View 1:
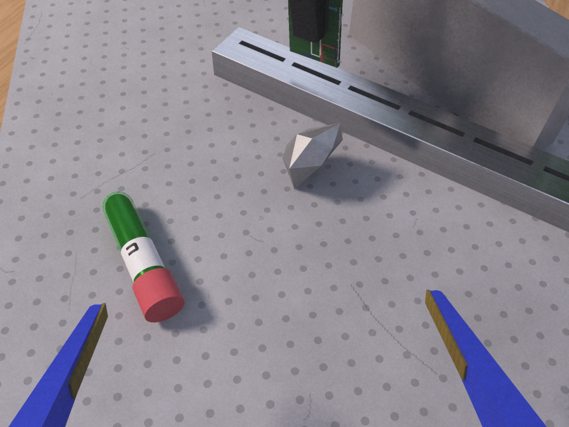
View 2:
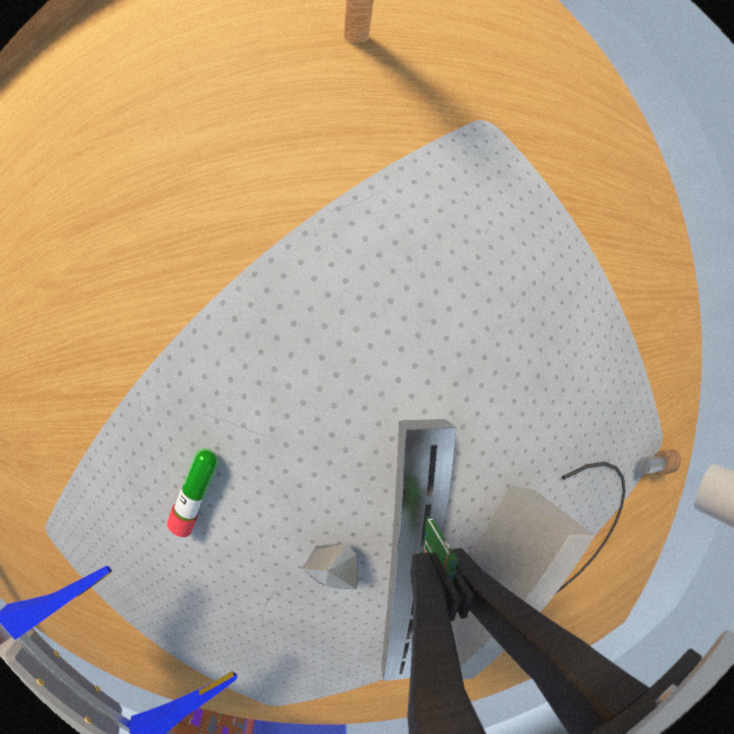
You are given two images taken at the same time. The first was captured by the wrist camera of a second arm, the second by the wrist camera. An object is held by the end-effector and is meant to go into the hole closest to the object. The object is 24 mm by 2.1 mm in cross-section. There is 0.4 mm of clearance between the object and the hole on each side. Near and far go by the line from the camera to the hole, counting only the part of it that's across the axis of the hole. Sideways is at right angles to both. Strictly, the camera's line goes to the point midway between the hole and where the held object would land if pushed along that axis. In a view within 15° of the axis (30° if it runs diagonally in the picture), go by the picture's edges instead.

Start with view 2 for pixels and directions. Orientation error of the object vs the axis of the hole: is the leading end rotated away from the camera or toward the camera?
Away

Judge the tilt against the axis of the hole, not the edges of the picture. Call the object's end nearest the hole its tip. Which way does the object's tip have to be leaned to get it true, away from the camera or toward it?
Toward

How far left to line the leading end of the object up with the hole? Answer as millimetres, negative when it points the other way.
-2.5

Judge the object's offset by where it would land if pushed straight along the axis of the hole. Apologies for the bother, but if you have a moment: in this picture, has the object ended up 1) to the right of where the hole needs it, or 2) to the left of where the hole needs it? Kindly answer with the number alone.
2

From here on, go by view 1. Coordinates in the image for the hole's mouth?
x=316, y=73

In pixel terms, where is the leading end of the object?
x=314, y=58

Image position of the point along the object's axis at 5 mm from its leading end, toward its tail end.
x=314, y=48

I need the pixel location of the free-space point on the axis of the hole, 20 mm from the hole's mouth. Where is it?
x=319, y=36

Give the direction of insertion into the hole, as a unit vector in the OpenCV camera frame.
[-0.02, 0.59, 0.80]

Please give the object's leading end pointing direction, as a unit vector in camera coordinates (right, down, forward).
[0.04, 0.62, 0.78]

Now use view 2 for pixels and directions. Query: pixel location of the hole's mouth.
x=426, y=526

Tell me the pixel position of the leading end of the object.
x=426, y=539

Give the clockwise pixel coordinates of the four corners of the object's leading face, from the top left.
x=426, y=516, x=431, y=516, x=425, y=559, x=421, y=559

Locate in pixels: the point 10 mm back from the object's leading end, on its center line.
x=432, y=551

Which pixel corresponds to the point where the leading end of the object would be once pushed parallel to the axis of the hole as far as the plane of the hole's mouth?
x=420, y=526

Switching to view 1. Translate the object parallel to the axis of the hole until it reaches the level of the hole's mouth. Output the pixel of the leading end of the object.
x=313, y=76

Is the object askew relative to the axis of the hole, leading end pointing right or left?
Right

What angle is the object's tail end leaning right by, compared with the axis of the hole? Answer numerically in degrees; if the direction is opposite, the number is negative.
-3.3
